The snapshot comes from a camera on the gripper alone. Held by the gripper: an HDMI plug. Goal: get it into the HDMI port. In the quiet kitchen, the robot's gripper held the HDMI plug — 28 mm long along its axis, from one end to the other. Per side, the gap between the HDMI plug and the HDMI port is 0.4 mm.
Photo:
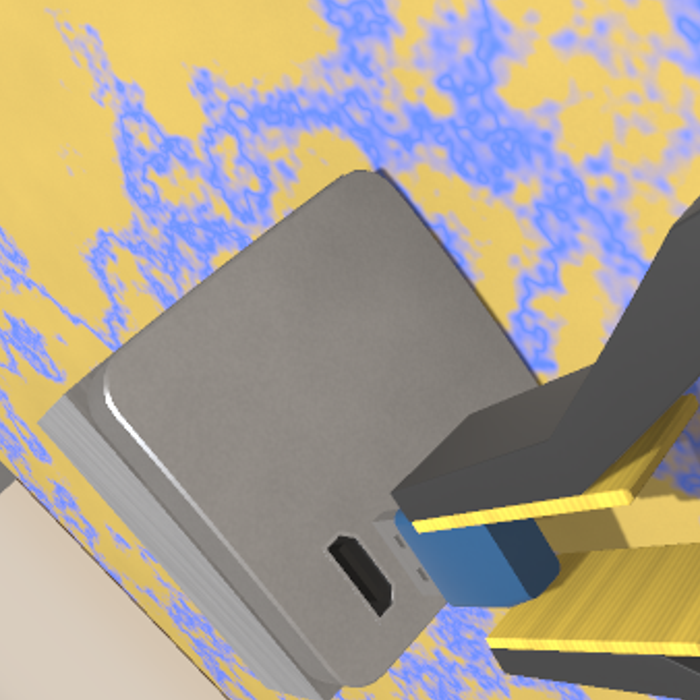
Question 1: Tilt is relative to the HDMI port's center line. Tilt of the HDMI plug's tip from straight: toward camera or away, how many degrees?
Away, 3°
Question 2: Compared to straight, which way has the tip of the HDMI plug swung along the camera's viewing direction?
Away from the camera
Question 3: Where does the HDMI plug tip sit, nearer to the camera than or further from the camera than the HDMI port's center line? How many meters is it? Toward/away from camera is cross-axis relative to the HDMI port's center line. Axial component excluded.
0.0024 m further
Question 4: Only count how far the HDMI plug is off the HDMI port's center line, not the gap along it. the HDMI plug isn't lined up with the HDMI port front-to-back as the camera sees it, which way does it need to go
forward, toward the camera
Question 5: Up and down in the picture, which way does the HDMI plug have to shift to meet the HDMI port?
Down
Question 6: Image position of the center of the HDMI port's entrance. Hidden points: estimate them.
[363, 572]
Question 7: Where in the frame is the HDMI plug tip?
[406, 550]
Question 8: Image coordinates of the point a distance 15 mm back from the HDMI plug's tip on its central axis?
[462, 545]
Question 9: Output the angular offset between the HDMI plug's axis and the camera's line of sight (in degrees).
32
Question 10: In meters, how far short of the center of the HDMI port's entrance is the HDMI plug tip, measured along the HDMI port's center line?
0.0088 m
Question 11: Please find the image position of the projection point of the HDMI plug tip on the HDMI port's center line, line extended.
[394, 572]
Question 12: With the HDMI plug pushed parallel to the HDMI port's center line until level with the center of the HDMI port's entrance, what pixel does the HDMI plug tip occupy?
[375, 552]
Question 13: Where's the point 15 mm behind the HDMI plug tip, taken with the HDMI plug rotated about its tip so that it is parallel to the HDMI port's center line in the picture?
[466, 546]
